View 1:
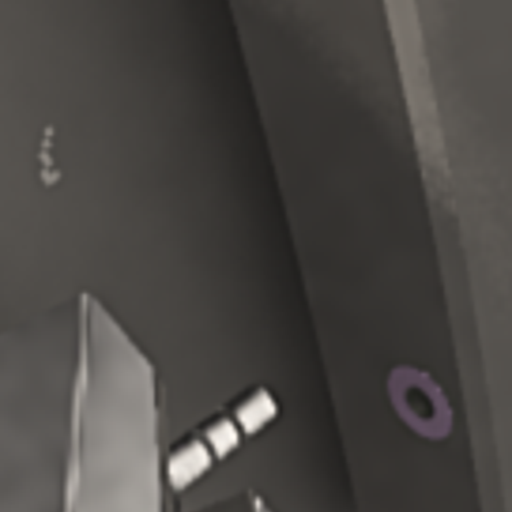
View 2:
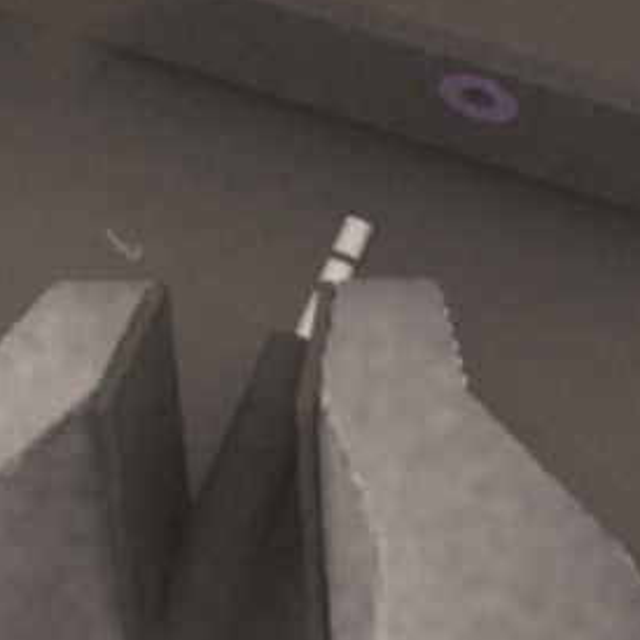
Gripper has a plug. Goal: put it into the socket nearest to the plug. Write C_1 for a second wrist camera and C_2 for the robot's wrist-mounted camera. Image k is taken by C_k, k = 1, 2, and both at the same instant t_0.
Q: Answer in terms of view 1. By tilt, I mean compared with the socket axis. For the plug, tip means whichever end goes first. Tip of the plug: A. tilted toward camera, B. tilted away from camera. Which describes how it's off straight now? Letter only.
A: B
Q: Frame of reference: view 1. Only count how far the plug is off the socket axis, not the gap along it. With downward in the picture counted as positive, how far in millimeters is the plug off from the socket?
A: -8.6 mm
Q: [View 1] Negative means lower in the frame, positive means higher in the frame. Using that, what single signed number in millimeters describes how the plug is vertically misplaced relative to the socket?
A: +8.6 mm
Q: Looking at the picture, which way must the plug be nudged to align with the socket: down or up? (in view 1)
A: Down
